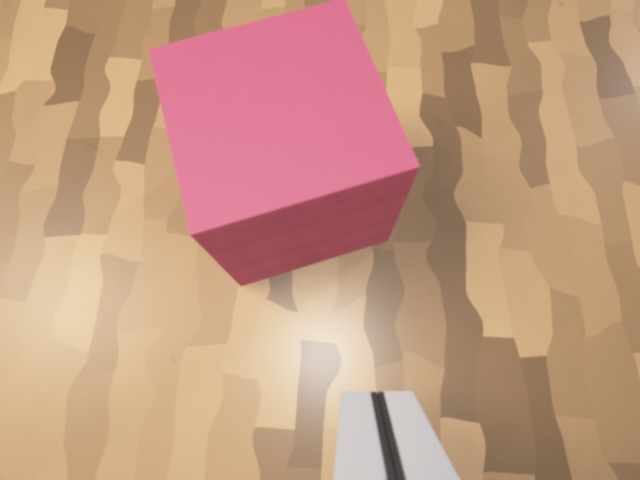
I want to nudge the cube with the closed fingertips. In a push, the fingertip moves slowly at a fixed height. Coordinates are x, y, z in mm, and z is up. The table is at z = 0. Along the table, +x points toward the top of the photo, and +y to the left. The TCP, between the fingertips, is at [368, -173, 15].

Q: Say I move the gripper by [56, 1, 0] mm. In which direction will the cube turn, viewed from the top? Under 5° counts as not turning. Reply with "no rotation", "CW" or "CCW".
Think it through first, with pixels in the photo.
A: The push goes from [376, 440] to [362, 202].
In the photo, it goes mostly up.
The center of mass is at [286, 159]. Projected to the push's height, it's at [289, 172].
The push's line passes right of the center of mass.
Pushing up, right of the center of mass, turns it counterclockwise.
Answer: CCW

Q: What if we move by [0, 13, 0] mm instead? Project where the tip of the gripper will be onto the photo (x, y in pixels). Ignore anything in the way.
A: [318, 439]

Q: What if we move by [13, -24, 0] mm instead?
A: [480, 376]

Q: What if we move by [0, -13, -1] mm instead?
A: [436, 439]
